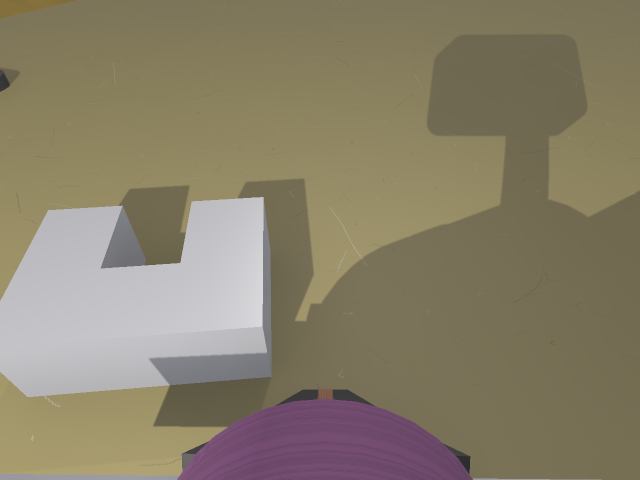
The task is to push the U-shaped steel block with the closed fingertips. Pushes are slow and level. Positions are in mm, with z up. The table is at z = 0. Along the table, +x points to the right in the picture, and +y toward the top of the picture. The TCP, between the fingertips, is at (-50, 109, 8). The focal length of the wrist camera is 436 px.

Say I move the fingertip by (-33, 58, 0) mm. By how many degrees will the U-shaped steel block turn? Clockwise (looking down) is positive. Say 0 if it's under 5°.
-31

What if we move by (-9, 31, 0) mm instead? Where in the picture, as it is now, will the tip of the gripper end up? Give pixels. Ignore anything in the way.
(301, 319)

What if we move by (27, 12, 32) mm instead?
(414, 310)
